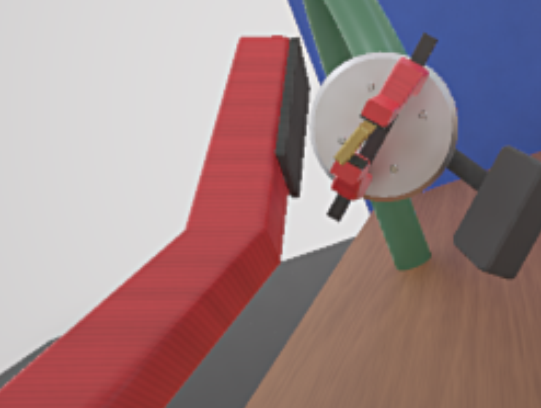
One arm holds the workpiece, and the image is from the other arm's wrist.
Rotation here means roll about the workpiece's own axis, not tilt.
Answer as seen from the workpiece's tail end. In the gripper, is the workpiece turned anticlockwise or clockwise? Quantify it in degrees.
Anticlockwise, 11°

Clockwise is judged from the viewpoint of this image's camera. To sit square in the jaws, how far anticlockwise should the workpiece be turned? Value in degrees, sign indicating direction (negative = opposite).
11
